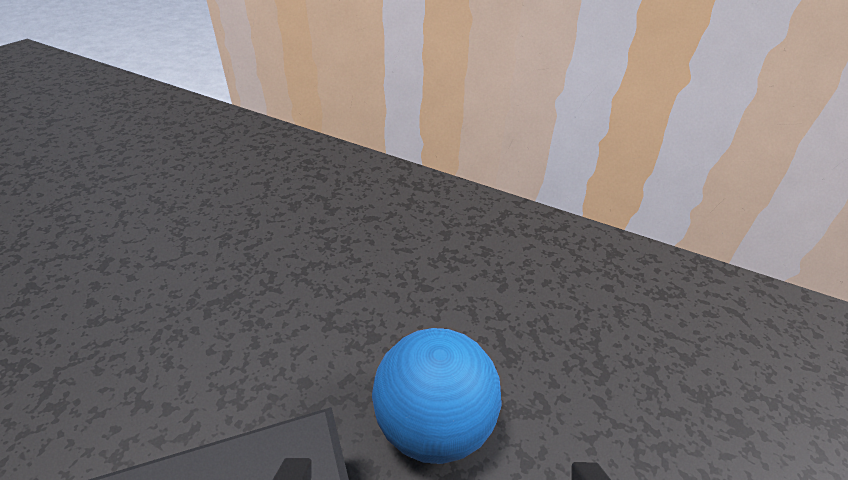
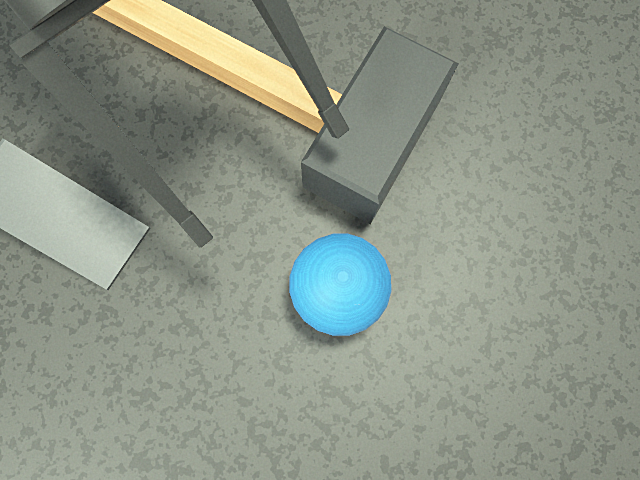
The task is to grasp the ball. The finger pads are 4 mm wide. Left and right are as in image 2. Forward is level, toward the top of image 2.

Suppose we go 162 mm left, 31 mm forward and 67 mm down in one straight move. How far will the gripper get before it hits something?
About 142 mm
